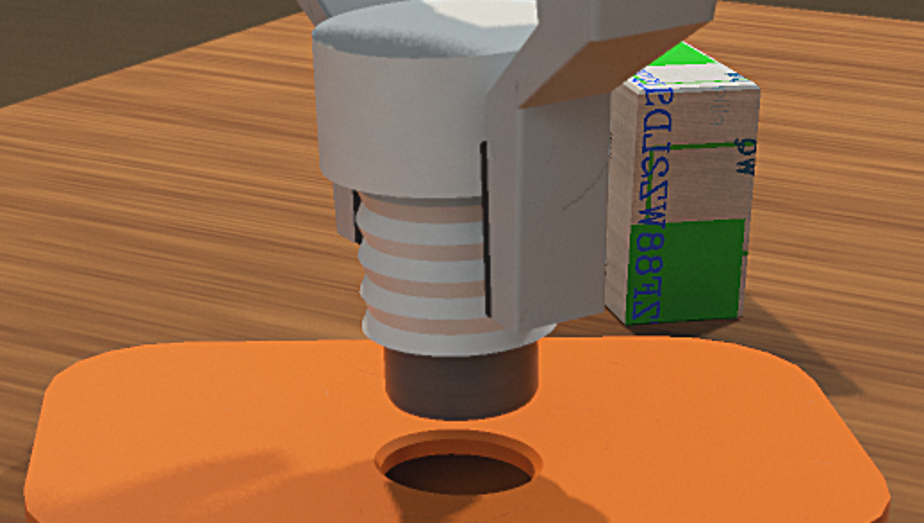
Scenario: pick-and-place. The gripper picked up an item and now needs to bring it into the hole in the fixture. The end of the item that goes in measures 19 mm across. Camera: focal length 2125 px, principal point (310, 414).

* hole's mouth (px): (458, 461)
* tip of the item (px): (462, 392)
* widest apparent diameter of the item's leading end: 145 px
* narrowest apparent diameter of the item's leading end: 55 px
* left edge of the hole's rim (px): (382, 458)
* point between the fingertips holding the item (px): (462, 269)
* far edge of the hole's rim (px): (459, 432)
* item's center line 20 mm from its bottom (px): (456, 238)
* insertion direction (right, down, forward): [0.00, 0.93, 0.37]
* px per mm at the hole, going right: 8.0
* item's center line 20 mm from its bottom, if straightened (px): (466, 237)
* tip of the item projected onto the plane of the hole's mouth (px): (460, 462)
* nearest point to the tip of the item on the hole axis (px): (460, 391)
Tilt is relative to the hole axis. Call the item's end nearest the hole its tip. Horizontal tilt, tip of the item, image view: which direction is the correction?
Left
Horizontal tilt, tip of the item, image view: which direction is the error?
Right
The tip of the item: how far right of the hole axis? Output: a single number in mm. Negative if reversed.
0
